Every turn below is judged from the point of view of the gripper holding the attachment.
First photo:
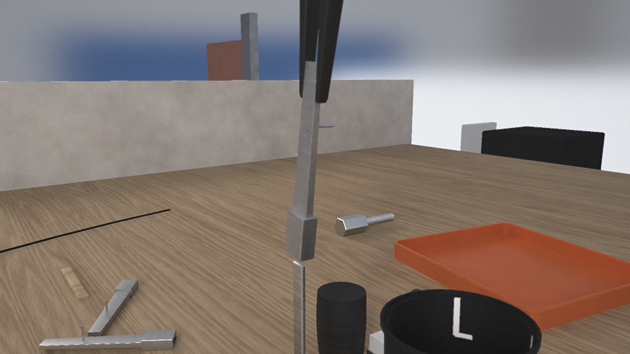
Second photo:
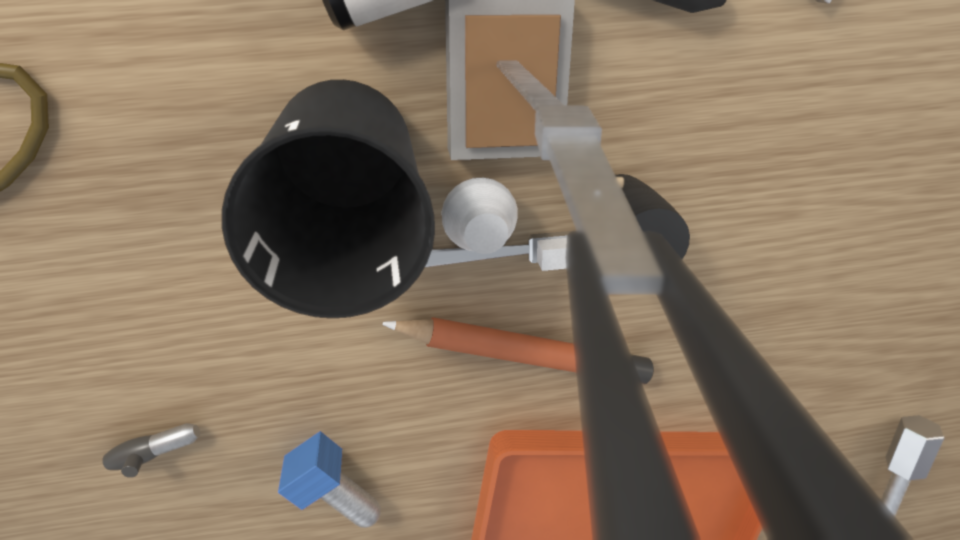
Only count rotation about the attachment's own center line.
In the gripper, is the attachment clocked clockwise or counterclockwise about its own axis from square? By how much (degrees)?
0°
